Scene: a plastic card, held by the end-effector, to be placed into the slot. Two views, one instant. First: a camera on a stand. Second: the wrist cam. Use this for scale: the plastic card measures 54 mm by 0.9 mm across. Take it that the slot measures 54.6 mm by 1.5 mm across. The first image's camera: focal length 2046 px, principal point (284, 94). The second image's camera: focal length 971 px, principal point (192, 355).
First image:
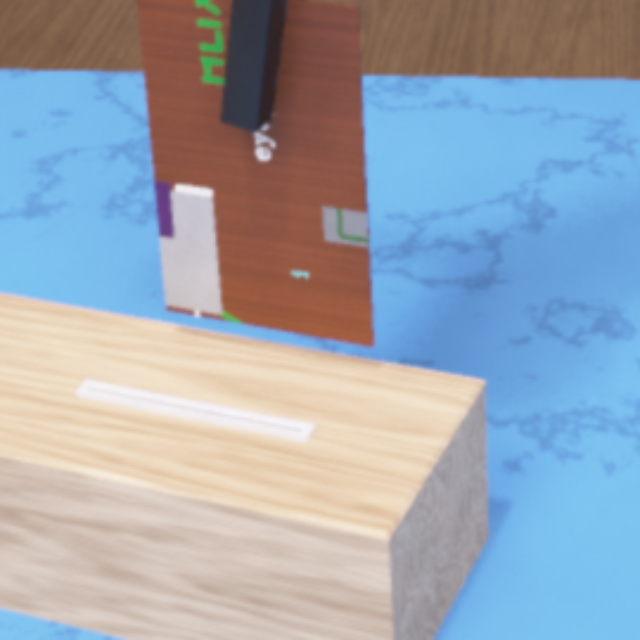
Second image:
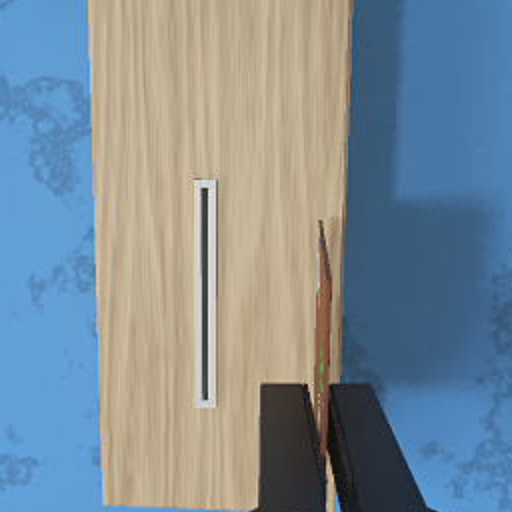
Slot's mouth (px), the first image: (193, 407)
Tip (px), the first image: (268, 328)
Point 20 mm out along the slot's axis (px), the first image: (186, 332)
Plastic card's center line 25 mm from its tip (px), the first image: (261, 236)
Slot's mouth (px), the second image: (205, 297)
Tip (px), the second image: (317, 330)
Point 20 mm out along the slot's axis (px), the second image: (196, 313)
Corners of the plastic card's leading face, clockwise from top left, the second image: (318, 225), (322, 225), (316, 429), (312, 429)
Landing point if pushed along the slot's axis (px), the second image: (316, 325)
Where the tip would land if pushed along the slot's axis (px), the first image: (269, 350)
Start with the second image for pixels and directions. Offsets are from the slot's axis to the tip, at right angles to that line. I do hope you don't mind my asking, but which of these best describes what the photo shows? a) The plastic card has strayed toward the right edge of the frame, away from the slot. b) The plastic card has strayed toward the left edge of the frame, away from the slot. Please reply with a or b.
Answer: a
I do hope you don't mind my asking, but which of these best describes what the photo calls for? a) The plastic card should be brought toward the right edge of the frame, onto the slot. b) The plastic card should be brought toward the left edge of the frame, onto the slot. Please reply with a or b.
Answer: b
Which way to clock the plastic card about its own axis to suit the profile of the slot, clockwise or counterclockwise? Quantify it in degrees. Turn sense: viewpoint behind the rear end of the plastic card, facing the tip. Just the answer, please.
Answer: 0°
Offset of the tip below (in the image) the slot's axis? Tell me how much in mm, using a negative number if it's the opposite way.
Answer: 7
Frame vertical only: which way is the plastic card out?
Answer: Toward the bottom
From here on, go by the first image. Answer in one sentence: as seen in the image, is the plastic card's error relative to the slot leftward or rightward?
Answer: Its error is rightward.
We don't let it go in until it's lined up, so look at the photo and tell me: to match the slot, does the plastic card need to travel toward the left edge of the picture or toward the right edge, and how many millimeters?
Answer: Toward the left edge, 19 mm
